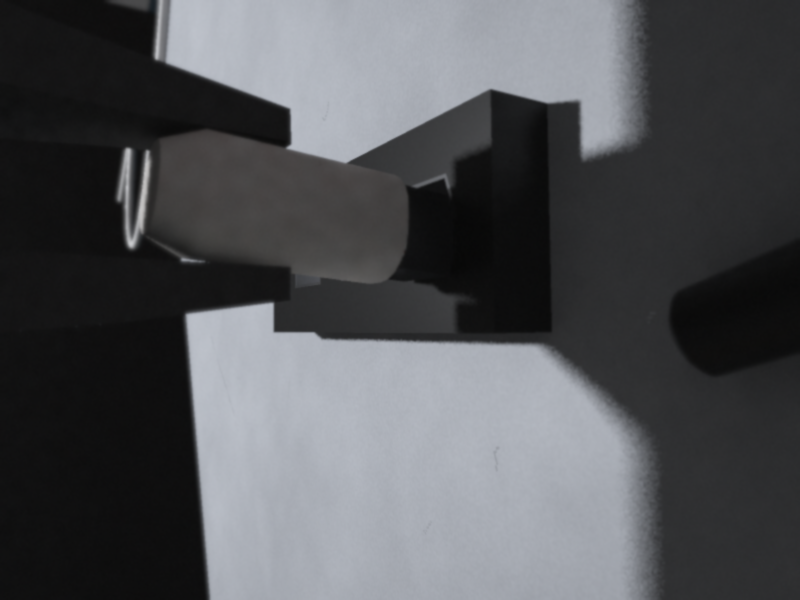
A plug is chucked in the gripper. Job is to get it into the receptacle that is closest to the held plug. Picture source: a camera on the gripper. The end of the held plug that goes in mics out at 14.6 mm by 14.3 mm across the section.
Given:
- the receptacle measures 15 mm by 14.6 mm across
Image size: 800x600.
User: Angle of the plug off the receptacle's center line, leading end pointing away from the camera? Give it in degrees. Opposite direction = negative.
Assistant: -1
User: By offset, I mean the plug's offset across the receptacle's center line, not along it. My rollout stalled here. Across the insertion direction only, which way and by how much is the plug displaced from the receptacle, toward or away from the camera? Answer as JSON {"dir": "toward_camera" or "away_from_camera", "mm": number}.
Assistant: {"dir": "toward_camera", "mm": 2}
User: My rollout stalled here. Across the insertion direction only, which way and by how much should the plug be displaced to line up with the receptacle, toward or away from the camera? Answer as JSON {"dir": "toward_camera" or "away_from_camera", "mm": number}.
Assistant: {"dir": "away_from_camera", "mm": 2}
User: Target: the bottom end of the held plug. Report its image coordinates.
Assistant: [429, 239]
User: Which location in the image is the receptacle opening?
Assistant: [428, 223]
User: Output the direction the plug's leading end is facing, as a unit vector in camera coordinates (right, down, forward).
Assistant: [0.85, 0.10, 0.52]
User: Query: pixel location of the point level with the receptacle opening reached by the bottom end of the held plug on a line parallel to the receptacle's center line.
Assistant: [433, 239]
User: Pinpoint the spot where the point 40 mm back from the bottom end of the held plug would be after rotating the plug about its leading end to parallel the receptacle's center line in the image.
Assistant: [200, 221]
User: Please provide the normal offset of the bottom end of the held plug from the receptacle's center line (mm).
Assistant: 3 mm
